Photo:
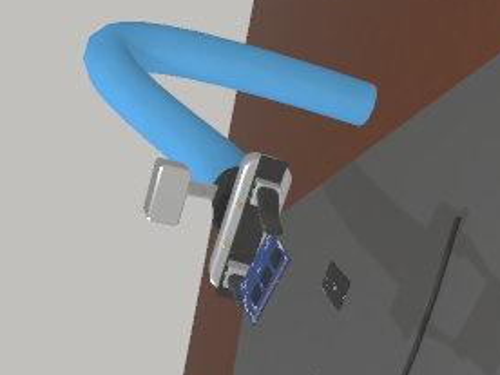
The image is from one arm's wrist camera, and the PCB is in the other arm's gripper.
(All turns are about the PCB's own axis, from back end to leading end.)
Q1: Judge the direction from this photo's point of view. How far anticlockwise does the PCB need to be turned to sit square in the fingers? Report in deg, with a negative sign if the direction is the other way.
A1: 7.7
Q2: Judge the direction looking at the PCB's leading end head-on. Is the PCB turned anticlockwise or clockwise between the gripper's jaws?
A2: clockwise
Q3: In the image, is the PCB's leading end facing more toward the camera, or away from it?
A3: toward
